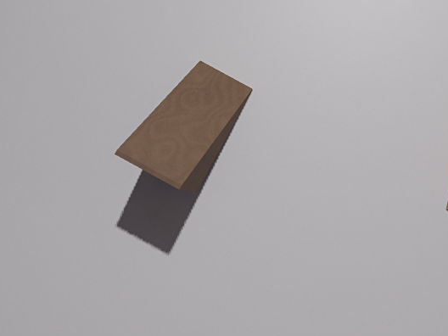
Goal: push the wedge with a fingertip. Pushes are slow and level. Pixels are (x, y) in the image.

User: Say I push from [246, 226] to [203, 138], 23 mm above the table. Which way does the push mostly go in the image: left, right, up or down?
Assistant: up

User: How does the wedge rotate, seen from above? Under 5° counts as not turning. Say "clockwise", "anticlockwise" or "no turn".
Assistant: anticlockwise
